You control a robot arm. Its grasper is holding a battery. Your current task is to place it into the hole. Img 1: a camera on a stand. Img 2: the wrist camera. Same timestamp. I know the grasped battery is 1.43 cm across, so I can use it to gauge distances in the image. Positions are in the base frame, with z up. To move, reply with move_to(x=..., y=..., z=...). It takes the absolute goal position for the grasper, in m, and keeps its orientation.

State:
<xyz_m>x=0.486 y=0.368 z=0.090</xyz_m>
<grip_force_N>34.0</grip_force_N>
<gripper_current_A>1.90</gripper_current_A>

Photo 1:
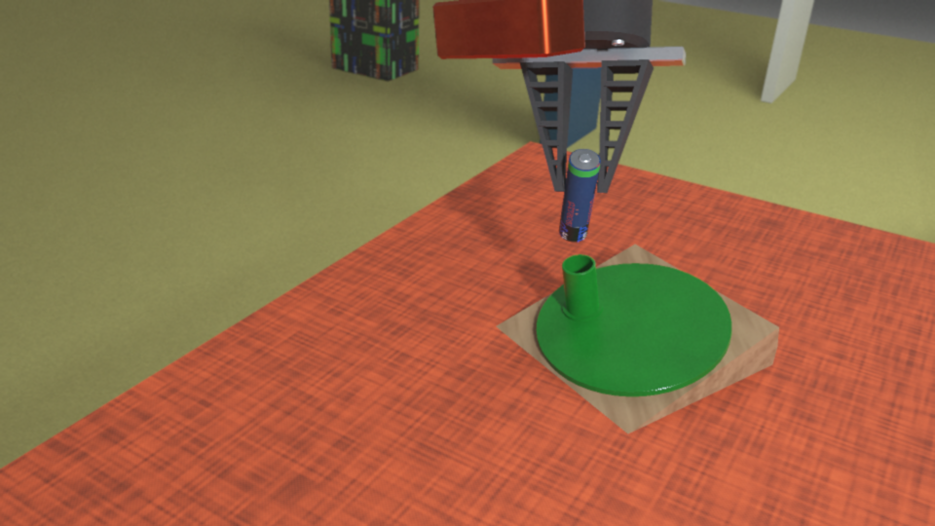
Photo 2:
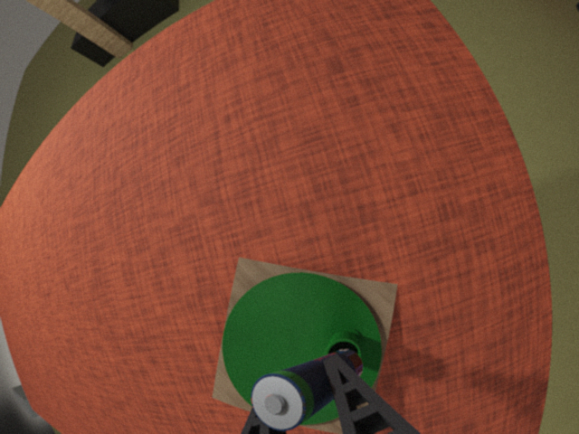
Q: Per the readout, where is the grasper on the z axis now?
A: 0.090
